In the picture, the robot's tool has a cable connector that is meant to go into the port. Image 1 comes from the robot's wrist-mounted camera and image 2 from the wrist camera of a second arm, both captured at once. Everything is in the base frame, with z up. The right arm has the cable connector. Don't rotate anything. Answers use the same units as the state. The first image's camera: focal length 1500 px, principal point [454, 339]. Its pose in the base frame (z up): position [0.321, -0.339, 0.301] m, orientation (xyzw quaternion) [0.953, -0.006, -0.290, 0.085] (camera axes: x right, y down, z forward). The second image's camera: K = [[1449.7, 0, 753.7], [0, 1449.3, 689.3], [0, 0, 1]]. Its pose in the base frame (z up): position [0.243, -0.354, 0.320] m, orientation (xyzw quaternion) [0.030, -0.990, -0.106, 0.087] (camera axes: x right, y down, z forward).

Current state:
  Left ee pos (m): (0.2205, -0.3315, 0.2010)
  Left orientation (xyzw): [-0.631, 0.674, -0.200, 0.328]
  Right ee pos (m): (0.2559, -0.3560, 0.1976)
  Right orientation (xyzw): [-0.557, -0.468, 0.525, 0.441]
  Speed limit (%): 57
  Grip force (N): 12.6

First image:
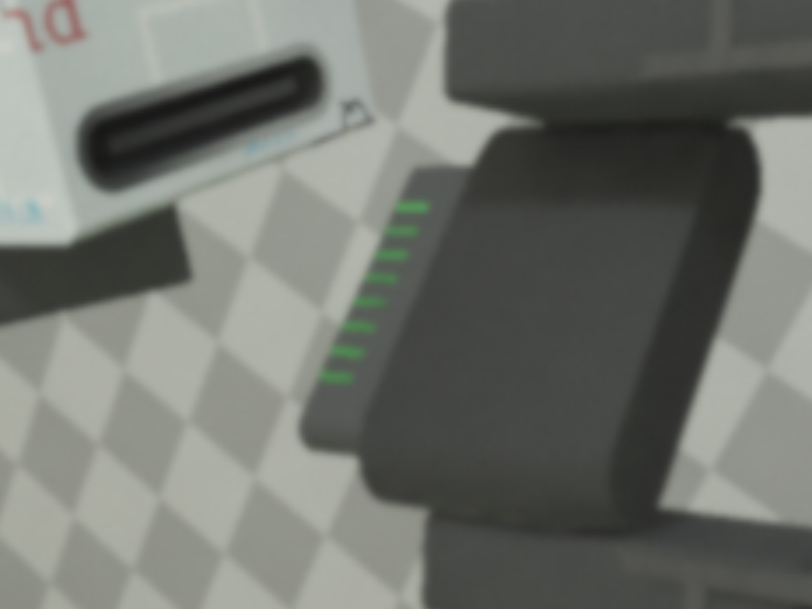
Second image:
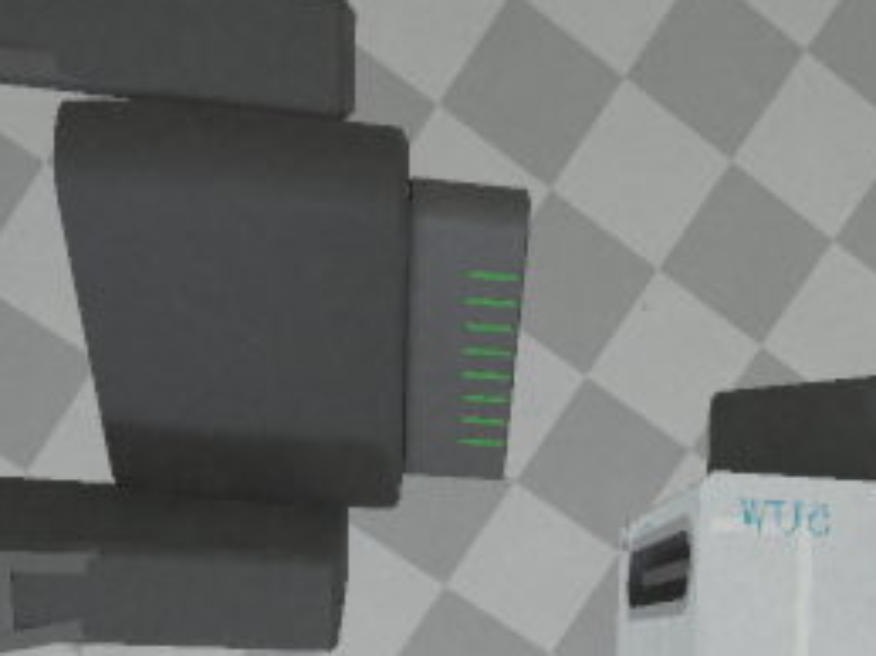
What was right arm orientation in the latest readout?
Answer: [-0.557, -0.468, 0.525, 0.441]
